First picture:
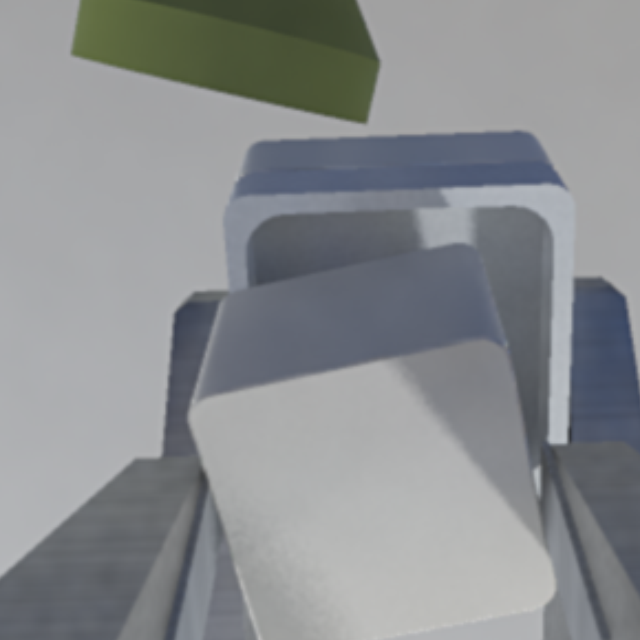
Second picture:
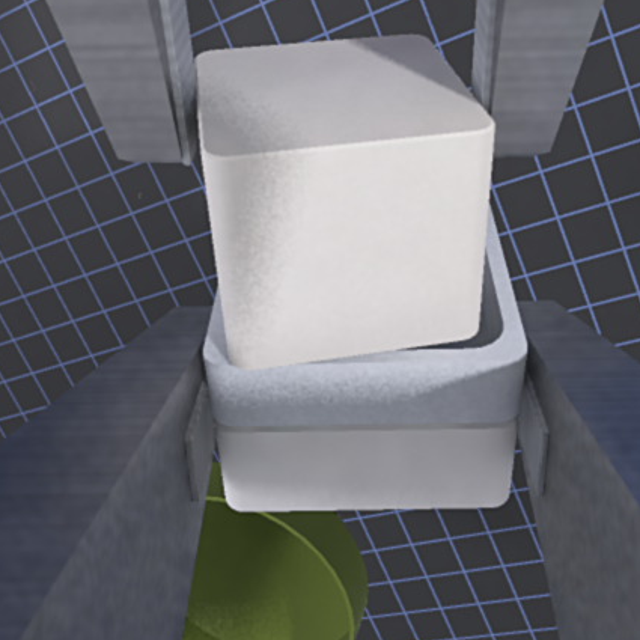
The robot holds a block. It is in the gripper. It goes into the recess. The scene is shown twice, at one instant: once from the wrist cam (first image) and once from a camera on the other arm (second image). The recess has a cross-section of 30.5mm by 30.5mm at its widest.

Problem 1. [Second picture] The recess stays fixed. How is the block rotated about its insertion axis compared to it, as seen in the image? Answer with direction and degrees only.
counterclockwise 11 degrees
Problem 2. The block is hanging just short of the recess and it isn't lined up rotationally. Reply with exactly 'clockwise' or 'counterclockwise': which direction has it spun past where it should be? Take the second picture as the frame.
counterclockwise
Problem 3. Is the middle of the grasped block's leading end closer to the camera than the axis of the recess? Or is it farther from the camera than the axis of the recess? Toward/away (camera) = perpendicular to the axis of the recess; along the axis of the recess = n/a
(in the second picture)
Closer
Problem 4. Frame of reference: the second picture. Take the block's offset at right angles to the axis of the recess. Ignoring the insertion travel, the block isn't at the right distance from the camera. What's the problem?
It's too close to the camera.
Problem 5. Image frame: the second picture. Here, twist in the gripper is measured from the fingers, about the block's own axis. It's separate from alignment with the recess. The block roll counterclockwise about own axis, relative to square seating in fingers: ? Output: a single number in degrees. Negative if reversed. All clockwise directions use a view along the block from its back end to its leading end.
11
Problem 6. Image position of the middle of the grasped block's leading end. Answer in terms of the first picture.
[374, 386]
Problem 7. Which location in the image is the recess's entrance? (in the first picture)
[402, 353]
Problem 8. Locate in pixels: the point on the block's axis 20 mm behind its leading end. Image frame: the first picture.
[377, 481]
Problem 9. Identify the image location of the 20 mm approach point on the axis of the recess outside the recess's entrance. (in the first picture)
[410, 443]
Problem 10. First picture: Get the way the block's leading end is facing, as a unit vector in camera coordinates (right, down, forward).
[0.00, -0.40, 0.91]
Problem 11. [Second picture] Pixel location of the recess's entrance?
[363, 267]
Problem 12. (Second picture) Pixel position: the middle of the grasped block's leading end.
[338, 281]
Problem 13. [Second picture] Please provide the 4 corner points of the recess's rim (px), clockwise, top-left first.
[251, 204], [474, 201], [509, 348], [220, 352]
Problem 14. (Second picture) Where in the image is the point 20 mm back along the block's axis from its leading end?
[332, 126]
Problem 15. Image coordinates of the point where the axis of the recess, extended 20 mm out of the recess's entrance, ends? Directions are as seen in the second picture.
[361, 115]
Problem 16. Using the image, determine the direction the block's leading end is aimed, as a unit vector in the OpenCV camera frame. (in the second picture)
[0.01, 0.84, 0.54]
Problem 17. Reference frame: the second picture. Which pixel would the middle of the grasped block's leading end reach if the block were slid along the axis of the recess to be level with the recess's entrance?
[338, 284]
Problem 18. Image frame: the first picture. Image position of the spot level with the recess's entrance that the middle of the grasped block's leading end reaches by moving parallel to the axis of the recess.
[374, 384]
